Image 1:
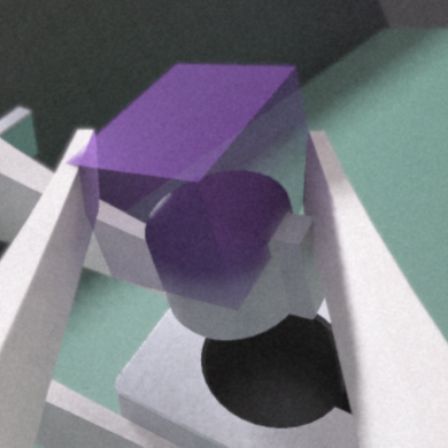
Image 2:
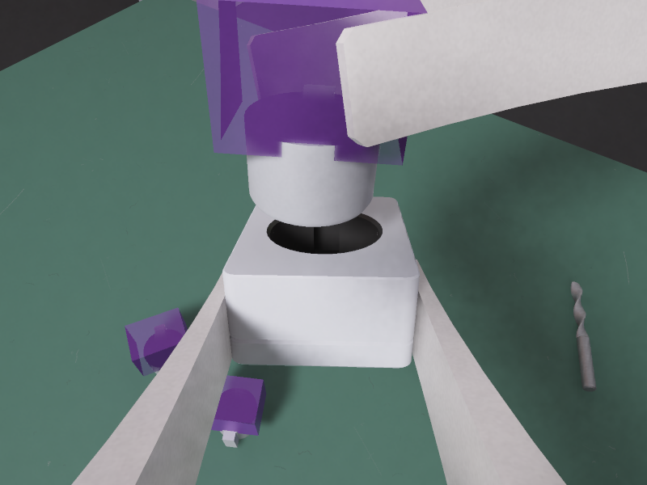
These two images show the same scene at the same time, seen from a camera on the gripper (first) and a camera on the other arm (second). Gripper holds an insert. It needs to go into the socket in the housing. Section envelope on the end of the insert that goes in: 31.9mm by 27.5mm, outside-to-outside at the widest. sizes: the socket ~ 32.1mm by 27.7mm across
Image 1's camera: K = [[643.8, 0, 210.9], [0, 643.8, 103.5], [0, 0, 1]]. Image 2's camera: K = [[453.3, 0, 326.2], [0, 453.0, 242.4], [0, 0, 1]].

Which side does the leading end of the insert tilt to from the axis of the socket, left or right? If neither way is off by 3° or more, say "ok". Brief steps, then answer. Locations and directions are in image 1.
Leading end at [237, 286]
30 mm back along its center line: [200, 160]
If it were straight, that would be at [238, 162]
The difference has a component of 38.3 px left
At about 5.75 px/mm, that's 38.3 / 5.75 = 6.7 mm
Its rear end leans asin(6.7 / 30) = 13° that way, so its leading end points right
So: Right

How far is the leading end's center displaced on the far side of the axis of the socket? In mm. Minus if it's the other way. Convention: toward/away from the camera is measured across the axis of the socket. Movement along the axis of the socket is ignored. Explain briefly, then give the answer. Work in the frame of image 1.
Image 1: leading end at [237, 286], socket at [275, 357]
Image 2: leading end at [311, 192], socket at [324, 228]
Let g be the gap along the axis, d the offset away from image 1's camera, and s the offset to the right in image 1
s ≈ -7.6 mm
In image 1 it looks 12.4 mm out along the axis: 0.61 g + 0.79 d + 0.04 s = 12.4
In image 2 it looks 8.0 mm out along the axis: 0.92 g - 0.15 d + 0.37 s = 8.0
Solving: g = 12.8 mm, d = 6.2 mm
So: 6.2

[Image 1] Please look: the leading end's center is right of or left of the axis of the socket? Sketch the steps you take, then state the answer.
Leading end at [237, 286], socket at [275, 357]
Gap along the axis ≈ 12.7 mm
Pushed straight in, it lands at [237, 330]
Its miss has a component of 37.9 px left
Scale that way ≈ 4.98 px/mm
Offset = 37.9 / 4.98 = 7.6 mm
So: Left
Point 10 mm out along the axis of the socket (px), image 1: [276, 323]
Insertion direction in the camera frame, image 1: [0.02, 0.86, 0.52]
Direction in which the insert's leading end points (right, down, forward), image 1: [0.24, 0.86, 0.45]
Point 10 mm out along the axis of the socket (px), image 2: [324, 191]
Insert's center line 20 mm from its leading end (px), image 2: [314, 105]
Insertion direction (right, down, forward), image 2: [0.00, 0.91, 0.42]
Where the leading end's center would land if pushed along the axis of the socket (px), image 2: [312, 244]

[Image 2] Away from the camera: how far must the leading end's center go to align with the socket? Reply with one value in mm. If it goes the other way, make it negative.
9.4

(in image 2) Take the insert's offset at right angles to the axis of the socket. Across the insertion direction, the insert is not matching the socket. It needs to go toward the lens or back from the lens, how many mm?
Back from the lens, 9.4 mm.
